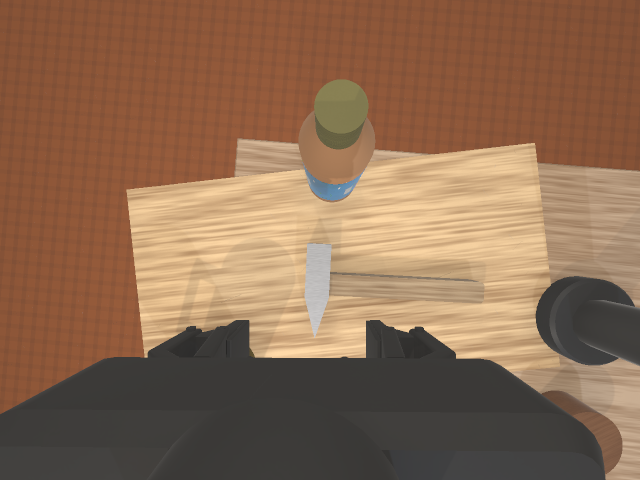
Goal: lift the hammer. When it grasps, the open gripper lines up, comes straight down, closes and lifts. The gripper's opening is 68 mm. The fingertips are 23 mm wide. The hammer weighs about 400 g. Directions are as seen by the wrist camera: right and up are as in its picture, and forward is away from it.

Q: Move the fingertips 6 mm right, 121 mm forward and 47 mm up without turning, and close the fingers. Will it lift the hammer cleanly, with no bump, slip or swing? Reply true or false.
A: true

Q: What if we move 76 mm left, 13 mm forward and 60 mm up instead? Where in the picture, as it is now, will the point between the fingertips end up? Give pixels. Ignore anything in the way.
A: (190, 236)

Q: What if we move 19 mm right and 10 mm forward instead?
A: (338, 332)

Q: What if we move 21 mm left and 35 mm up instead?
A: (271, 280)

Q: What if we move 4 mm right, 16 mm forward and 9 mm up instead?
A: (314, 315)
